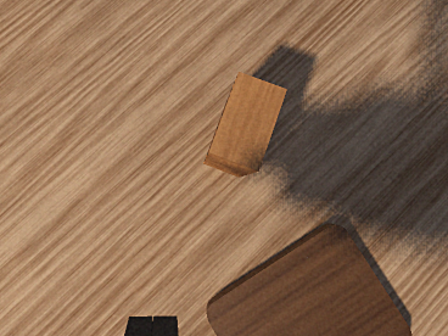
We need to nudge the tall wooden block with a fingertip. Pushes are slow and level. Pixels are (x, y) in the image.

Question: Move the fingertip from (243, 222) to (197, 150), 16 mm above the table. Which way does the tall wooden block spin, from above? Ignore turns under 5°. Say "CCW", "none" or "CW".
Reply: CW
